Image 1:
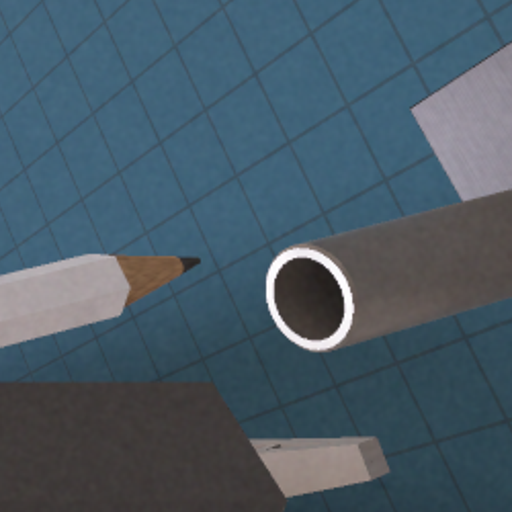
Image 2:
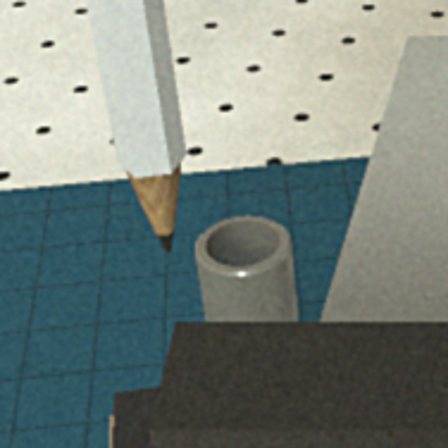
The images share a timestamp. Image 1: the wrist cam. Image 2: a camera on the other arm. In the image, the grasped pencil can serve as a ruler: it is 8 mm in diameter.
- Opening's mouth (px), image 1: x=307, y=299
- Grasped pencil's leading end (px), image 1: x=198, y=260
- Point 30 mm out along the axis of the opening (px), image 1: x=94, y=358
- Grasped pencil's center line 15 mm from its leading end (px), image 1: x=96, y=286
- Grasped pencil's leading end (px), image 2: x=168, y=251
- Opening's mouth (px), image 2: x=242, y=243
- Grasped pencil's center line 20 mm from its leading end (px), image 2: x=144, y=112
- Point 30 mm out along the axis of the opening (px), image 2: x=217, y=38
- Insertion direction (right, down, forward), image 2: [0.03, 0.79, 0.61]
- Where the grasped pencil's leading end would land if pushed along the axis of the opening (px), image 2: x=174, y=284
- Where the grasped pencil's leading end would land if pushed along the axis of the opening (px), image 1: x=233, y=251
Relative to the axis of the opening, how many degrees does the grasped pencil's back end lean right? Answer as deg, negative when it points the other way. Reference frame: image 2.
0
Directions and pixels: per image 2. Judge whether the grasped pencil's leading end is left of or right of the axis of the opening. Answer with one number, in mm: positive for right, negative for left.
-9.4
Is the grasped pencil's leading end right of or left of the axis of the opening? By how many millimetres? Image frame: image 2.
9.4 mm left
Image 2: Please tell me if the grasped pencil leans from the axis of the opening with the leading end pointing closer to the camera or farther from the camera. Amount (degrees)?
0 degrees
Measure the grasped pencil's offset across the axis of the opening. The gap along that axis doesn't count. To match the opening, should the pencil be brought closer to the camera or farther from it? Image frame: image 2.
Farther
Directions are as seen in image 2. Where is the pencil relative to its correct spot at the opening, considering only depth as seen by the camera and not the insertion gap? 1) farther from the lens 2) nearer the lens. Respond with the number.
2
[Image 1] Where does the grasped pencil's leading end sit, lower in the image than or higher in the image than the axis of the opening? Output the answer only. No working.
Higher
